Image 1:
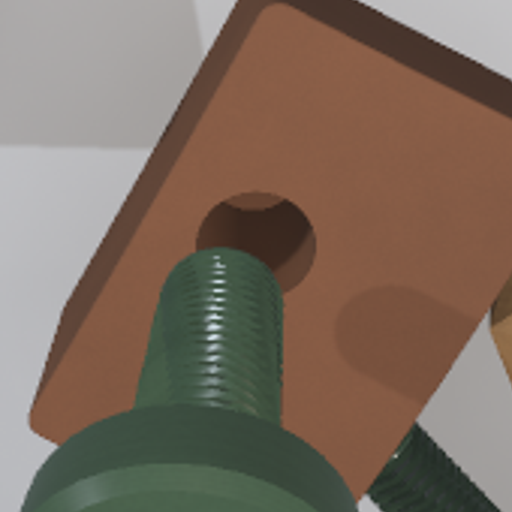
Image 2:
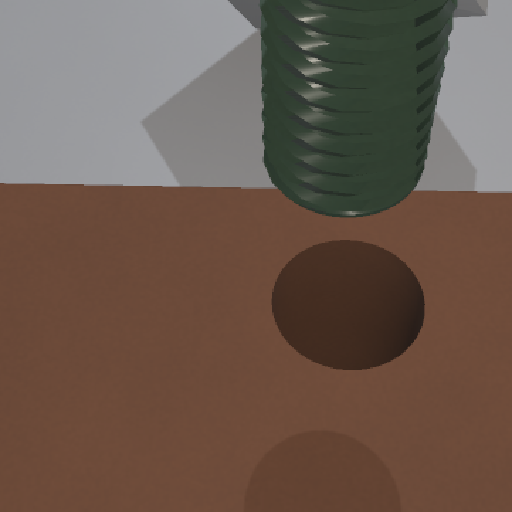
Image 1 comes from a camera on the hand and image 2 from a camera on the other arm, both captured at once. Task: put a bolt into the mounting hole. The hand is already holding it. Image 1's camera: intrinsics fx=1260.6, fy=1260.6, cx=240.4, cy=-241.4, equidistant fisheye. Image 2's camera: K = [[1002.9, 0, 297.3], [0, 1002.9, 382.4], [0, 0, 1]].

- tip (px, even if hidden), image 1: (221, 299)
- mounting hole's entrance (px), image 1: (256, 247)
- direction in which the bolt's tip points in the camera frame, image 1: [0.04, 0.00, 1.00]
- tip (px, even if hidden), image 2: (344, 157)
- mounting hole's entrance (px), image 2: (348, 302)
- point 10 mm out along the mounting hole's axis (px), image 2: (354, 262)
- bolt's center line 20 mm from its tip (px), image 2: (355, 25)
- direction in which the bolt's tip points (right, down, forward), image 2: [-0.02, 0.49, 0.87]
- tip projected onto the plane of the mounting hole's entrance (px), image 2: (331, 270)
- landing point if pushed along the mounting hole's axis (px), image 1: (223, 244)
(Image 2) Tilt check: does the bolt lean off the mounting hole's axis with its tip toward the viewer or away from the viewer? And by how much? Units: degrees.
toward, 2 degrees
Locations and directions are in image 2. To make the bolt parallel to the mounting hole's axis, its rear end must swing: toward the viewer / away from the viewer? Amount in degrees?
toward, 2 degrees
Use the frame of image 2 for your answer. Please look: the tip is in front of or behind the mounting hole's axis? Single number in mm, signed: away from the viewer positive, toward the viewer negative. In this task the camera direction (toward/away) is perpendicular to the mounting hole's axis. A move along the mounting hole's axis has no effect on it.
5
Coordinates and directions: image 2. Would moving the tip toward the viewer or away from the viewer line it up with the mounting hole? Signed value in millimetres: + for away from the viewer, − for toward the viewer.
-5
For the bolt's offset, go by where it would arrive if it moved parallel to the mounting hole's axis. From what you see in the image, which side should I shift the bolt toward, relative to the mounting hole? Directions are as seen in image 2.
The right
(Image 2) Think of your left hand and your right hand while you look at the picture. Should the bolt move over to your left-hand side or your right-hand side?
It should move over to the right-hand side.
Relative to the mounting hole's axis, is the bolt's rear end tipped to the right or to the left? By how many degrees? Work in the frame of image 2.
left, 1 degree
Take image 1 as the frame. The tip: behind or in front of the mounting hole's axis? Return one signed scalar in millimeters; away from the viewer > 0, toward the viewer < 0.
0
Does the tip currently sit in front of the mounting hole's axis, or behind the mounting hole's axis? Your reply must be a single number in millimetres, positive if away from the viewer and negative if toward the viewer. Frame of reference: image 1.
0
